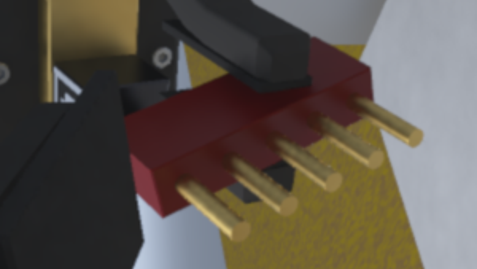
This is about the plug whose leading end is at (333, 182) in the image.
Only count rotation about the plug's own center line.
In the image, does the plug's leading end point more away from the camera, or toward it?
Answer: toward
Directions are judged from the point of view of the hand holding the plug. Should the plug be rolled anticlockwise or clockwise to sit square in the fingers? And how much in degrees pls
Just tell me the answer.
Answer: anticlockwise, 16.4°
